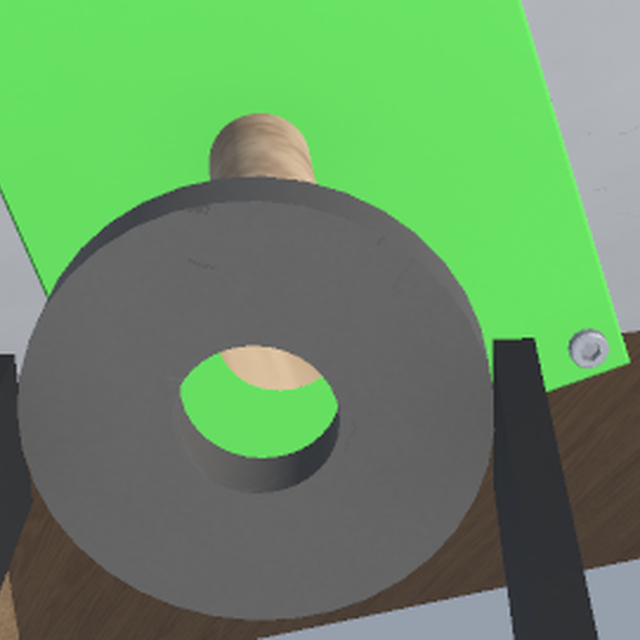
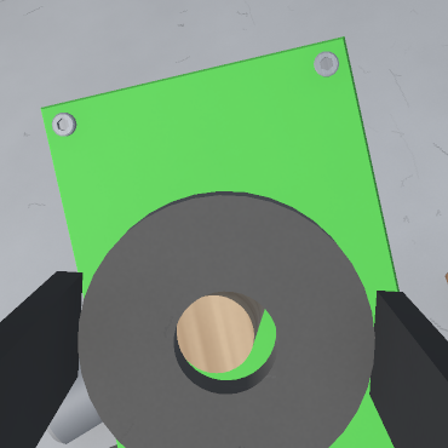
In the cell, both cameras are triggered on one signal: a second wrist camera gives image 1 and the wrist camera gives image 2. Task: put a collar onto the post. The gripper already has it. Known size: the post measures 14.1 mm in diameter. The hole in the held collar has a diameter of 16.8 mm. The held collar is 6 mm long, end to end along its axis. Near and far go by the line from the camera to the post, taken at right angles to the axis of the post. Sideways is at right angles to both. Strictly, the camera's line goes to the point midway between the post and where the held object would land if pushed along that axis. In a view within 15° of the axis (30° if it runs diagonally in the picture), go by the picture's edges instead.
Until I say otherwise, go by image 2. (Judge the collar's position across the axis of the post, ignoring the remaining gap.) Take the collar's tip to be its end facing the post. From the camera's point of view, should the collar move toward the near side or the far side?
Toward the far side.

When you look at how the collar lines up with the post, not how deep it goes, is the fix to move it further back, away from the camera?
Yes

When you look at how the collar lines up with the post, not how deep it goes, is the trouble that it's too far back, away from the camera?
No

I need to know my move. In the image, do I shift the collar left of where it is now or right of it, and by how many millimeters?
Left of it, 1.6 mm

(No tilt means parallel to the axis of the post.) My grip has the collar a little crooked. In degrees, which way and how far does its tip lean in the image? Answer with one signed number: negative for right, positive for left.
6°
